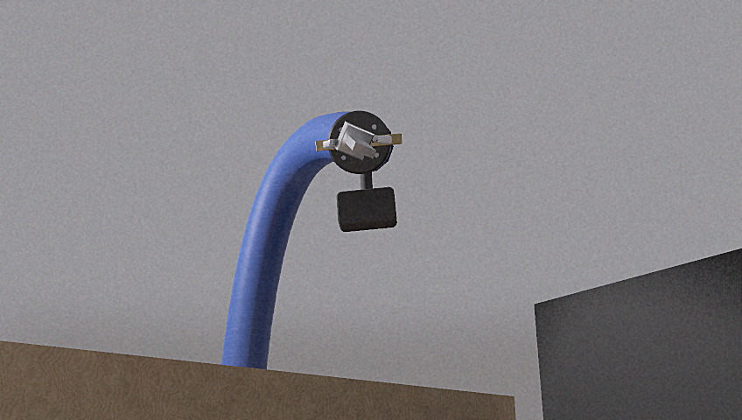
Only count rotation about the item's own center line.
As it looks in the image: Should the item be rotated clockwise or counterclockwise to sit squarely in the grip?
Counterclockwise
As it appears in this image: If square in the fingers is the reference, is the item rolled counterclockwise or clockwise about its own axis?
Clockwise
